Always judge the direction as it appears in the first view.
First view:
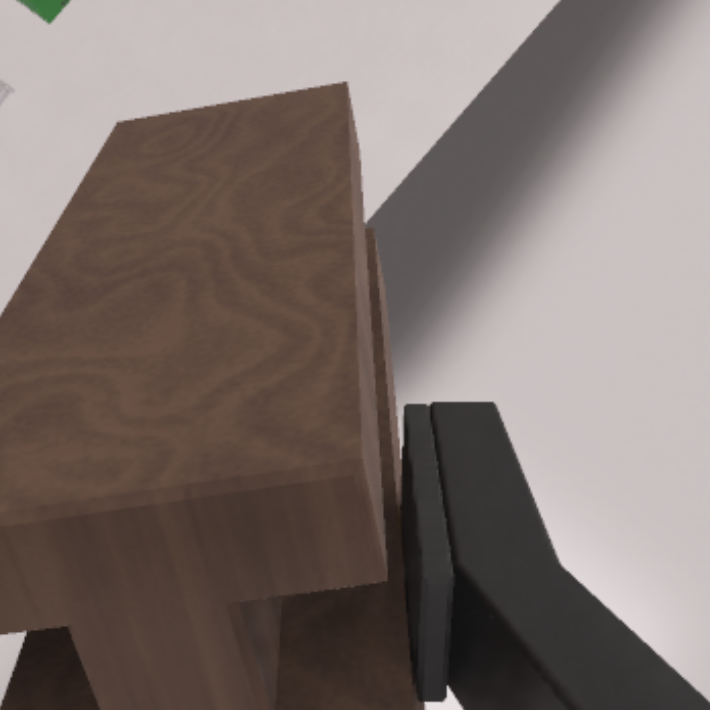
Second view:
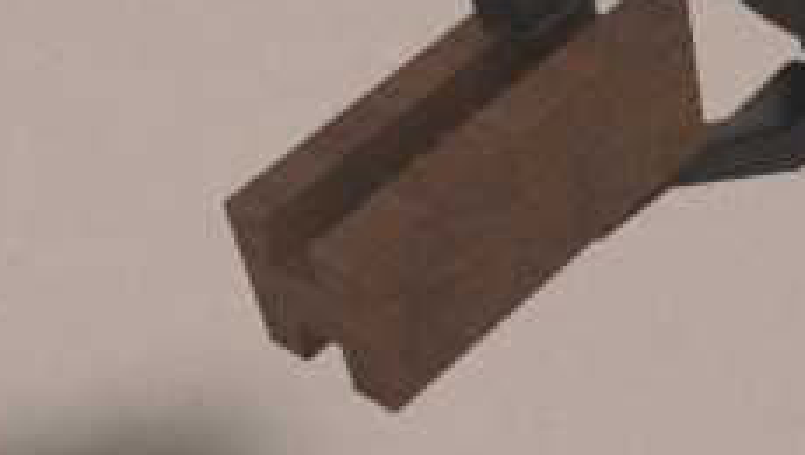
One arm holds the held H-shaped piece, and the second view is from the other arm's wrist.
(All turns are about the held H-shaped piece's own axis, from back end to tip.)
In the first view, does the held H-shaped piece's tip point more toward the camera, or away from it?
away
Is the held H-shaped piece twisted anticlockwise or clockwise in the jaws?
anticlockwise
